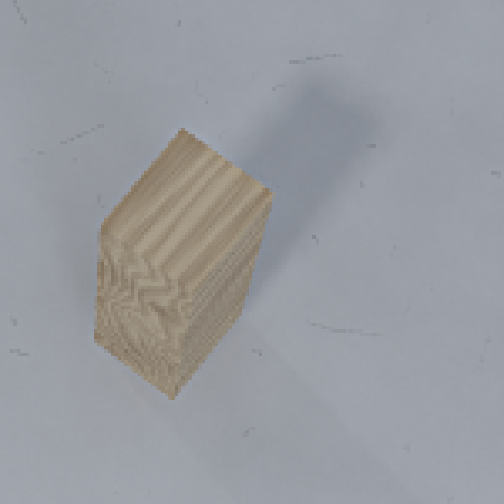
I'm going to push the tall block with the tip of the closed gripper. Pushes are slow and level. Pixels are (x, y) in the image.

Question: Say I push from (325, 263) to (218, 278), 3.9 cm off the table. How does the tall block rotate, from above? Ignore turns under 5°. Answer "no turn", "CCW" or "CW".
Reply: no turn
